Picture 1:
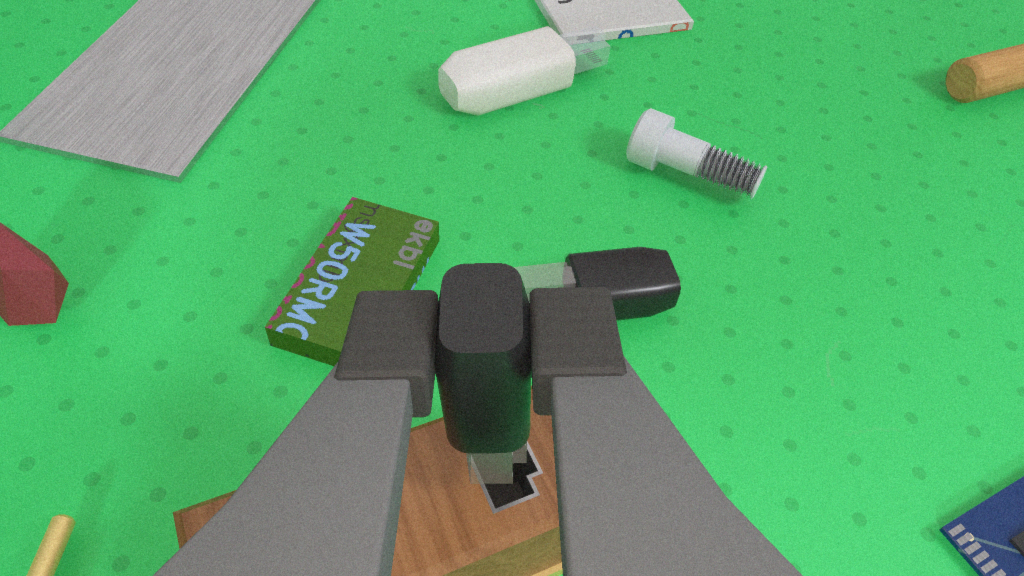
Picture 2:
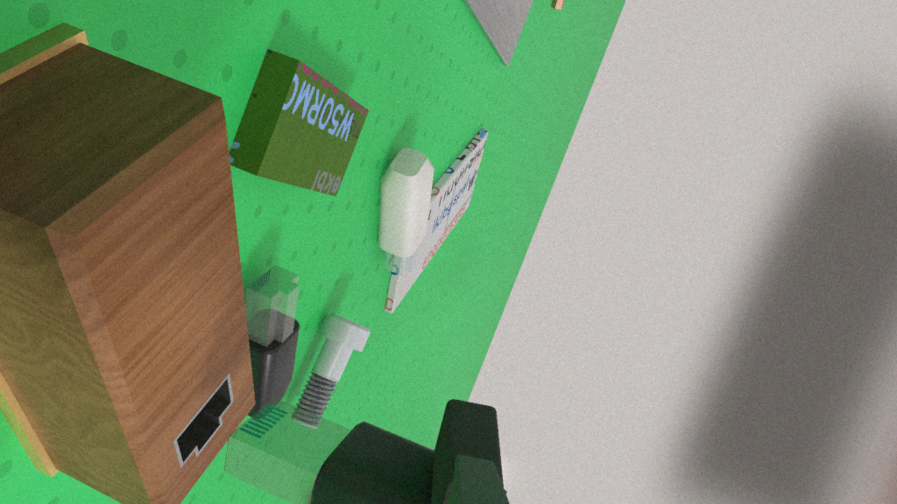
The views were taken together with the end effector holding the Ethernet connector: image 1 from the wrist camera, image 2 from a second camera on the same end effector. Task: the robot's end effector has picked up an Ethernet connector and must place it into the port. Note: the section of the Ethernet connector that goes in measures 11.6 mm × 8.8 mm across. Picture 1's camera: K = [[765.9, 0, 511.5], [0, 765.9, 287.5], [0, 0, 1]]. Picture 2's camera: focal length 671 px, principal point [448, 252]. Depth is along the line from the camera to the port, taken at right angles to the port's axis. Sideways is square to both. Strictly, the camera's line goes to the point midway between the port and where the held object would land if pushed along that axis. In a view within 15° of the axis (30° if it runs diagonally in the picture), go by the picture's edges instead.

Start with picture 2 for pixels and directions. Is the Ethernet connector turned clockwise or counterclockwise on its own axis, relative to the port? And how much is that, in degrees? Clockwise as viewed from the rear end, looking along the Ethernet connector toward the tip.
Clockwise, 23 degrees
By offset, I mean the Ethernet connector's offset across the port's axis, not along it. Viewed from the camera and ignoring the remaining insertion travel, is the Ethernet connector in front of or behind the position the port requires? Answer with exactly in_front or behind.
in_front
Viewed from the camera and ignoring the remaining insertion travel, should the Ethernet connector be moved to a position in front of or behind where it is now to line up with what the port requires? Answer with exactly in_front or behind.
behind
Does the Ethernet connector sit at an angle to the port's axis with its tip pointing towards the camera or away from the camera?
Away
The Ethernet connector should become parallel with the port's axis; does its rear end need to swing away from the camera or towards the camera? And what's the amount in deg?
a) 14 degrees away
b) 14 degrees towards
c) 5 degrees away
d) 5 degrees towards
c
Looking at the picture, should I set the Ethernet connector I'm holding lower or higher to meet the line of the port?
lower
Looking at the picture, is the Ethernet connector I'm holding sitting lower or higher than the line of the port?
higher
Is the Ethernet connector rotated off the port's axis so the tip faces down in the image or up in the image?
Down
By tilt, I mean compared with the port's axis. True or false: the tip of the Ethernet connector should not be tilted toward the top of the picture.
False
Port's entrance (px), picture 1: [500, 469]
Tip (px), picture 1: [491, 449]
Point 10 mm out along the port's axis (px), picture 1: [504, 441]
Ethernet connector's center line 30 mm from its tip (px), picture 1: [484, 347]
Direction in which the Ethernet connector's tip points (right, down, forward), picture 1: [0.01, 0.60, 0.80]
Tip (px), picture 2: [249, 433]
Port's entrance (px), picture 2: [205, 419]
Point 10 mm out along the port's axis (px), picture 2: [260, 446]
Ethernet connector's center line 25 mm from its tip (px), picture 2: [397, 498]
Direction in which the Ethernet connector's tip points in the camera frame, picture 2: [-0.92, -0.31, 0.24]
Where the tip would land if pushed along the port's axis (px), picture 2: [205, 411]
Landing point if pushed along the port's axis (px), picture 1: [489, 471]
